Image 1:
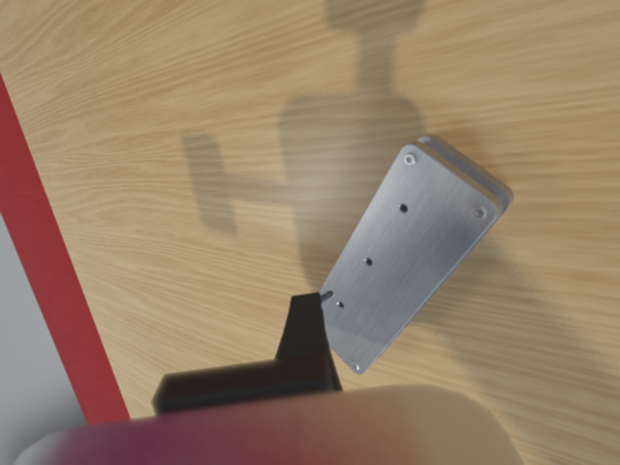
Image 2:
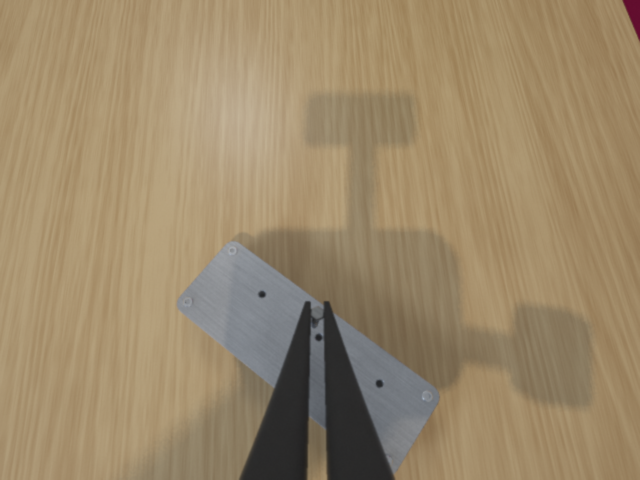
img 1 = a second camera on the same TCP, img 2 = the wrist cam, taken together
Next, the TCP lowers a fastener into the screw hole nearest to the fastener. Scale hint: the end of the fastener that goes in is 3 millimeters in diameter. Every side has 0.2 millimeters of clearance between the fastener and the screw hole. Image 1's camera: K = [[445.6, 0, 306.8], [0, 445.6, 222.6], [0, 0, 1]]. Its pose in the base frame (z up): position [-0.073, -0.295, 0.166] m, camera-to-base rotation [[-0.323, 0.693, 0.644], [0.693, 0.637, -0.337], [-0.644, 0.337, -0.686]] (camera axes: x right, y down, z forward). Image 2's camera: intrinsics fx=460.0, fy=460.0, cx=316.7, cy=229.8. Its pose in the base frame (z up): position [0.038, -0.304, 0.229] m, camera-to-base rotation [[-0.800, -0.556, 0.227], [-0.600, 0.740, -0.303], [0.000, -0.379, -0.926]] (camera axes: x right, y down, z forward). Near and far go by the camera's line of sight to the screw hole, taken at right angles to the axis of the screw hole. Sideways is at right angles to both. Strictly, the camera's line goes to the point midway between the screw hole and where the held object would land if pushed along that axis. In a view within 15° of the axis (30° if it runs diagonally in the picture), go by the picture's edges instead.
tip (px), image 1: [331, 293]
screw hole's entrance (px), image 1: [368, 262]
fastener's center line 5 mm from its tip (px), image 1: [323, 298]
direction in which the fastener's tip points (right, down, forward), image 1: [0.67, -0.27, 0.69]
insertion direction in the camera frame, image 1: [0.64, -0.34, 0.69]
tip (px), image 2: [313, 325]
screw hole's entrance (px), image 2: [318, 337]
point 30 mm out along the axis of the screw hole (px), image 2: [319, 324]
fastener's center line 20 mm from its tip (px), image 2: [317, 313]
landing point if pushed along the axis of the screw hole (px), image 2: [314, 336]
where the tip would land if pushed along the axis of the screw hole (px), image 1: [368, 266]

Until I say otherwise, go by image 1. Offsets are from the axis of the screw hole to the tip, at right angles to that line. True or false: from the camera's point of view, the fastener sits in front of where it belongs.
False

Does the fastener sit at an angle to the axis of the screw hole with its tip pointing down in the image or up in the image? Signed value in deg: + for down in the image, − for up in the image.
+4

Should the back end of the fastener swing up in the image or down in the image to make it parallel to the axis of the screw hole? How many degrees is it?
down, 4°

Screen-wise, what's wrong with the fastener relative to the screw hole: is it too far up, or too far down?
It's too far down on the screen.

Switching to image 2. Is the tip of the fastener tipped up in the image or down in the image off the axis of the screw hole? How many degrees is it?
down, 1°
